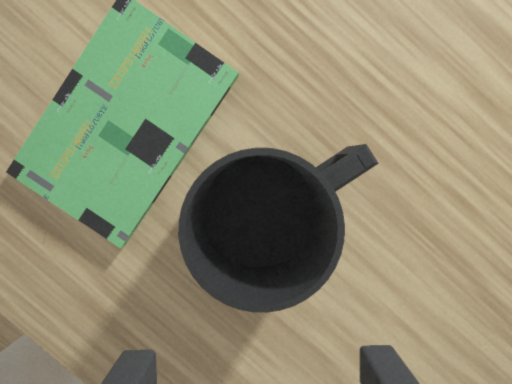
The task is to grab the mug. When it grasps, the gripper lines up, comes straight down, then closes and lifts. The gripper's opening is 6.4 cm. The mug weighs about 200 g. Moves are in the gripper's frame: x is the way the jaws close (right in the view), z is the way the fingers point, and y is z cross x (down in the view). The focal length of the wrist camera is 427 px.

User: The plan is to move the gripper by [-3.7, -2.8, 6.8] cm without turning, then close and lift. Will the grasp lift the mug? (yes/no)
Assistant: no

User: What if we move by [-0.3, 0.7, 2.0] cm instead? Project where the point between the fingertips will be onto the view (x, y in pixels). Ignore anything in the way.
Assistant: [249, 357]

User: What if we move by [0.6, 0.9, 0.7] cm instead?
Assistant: [277, 382]

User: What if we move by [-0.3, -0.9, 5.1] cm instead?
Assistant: [248, 288]

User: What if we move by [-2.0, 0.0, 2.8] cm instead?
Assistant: [205, 332]

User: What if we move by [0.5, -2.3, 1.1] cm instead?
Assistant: [272, 283]

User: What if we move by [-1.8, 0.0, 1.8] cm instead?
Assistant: [208, 342]

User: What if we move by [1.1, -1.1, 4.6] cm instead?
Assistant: [282, 286]
